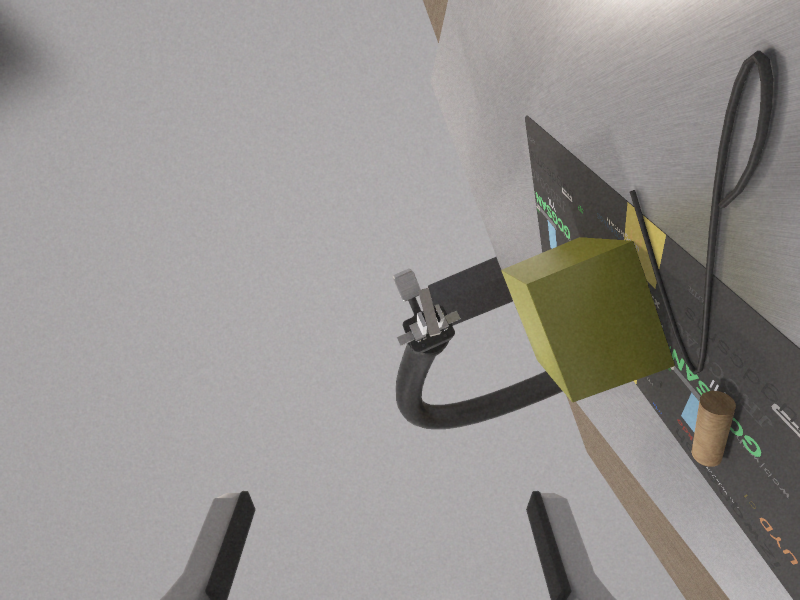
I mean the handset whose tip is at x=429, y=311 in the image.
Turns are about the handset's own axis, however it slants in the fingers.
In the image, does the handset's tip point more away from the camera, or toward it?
Toward

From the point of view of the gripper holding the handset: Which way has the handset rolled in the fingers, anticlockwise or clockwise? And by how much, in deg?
10 deg anticlockwise
